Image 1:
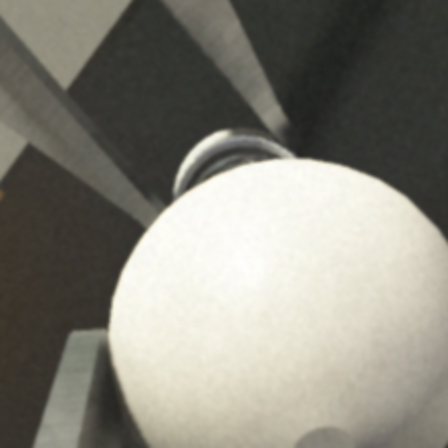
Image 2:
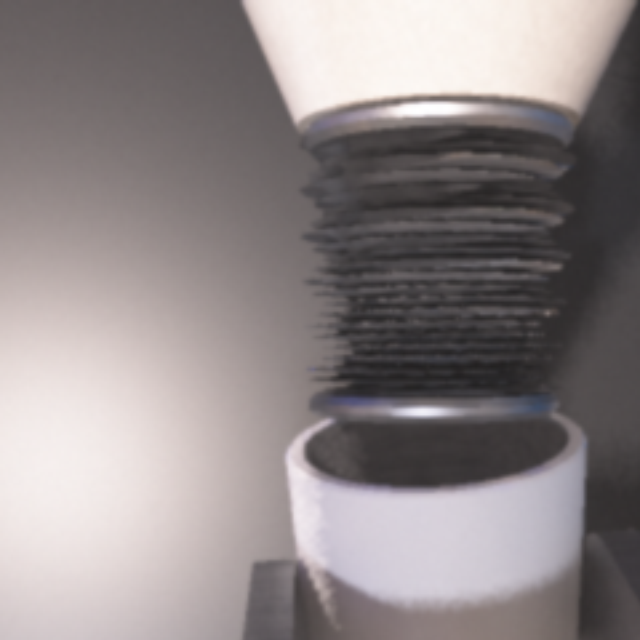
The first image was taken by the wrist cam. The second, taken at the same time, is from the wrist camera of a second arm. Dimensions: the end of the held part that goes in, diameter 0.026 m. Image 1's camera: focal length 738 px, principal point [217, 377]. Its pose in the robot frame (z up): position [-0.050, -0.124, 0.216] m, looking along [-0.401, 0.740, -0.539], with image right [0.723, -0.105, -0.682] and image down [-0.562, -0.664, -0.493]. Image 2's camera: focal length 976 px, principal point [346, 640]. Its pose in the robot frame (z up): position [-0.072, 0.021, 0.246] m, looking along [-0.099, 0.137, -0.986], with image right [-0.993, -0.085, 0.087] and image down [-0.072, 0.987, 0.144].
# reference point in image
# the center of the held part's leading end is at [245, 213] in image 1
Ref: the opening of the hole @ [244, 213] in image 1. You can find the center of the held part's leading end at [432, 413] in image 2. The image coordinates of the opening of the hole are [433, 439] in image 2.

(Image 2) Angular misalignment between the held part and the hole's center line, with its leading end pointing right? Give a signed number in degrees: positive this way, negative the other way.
-3
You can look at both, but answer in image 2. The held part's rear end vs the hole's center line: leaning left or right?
Right
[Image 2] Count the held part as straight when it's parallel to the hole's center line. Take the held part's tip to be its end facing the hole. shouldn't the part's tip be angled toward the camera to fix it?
no
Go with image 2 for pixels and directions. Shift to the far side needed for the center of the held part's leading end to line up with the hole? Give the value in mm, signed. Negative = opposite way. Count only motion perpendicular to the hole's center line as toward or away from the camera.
0
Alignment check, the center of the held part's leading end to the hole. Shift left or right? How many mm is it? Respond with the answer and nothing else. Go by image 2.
0 mm
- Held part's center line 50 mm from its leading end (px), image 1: [281, 324]
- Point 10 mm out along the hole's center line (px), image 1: [246, 219]
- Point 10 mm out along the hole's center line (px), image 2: [430, 340]
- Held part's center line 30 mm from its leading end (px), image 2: [437, 77]
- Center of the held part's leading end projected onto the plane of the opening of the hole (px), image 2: [432, 440]
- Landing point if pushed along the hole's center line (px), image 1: [244, 212]
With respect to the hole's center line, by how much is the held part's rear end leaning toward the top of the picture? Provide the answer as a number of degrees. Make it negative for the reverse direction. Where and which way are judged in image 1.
-12
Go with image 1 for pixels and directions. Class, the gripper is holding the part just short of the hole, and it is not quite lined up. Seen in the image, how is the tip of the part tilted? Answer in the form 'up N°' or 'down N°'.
up 12°
